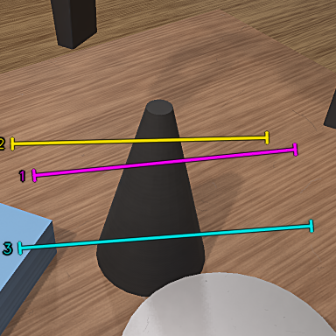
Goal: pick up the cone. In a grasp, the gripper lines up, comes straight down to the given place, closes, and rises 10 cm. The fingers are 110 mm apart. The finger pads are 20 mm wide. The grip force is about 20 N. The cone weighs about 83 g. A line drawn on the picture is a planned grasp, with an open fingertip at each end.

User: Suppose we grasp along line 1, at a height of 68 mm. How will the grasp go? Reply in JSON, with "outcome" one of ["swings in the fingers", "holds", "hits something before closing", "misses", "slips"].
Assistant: {"outcome": "holds"}
